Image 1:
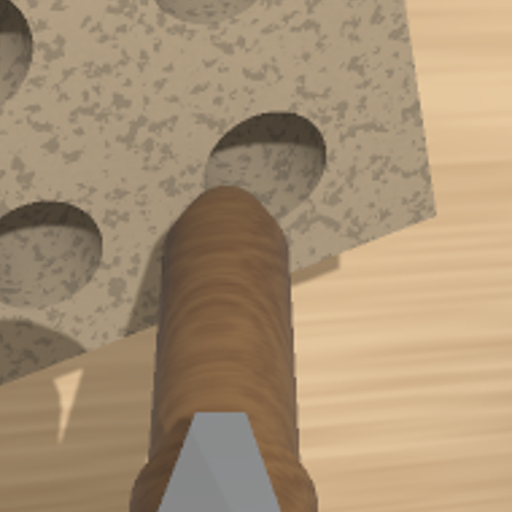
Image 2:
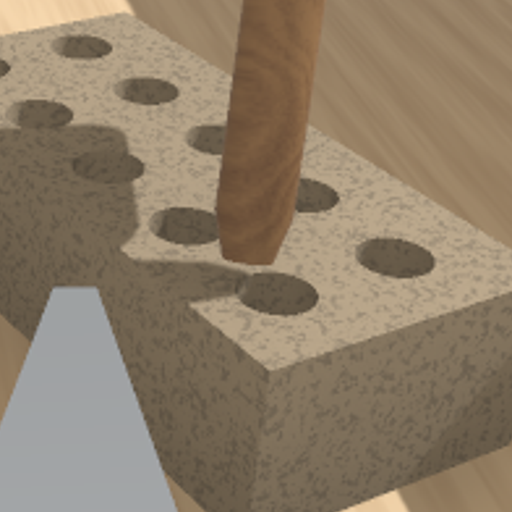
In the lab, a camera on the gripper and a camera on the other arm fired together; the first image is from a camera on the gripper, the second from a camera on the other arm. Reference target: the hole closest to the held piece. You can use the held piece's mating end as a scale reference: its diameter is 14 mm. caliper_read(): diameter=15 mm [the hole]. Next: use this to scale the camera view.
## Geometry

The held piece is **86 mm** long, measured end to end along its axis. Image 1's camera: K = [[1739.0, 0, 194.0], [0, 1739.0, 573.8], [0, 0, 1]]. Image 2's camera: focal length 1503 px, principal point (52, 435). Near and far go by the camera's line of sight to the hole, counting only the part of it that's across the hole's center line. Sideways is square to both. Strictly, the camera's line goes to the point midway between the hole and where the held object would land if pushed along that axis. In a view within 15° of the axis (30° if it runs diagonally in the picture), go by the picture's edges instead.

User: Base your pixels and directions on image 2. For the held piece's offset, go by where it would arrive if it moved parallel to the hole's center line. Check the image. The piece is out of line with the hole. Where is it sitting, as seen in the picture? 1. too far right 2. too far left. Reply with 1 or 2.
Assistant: 2
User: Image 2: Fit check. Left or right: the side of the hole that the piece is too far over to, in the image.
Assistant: Left
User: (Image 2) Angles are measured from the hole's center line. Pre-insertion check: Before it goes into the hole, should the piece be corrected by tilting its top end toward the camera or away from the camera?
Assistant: Its top end should be tilted 21° toward the camera.
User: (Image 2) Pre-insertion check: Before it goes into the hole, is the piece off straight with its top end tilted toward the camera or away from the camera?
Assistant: Its top end is tilted 21° away from the camera.
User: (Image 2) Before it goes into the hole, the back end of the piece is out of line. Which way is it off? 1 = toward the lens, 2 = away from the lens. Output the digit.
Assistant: 2
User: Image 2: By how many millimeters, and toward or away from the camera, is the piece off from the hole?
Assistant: 3.6 mm away from the camera.
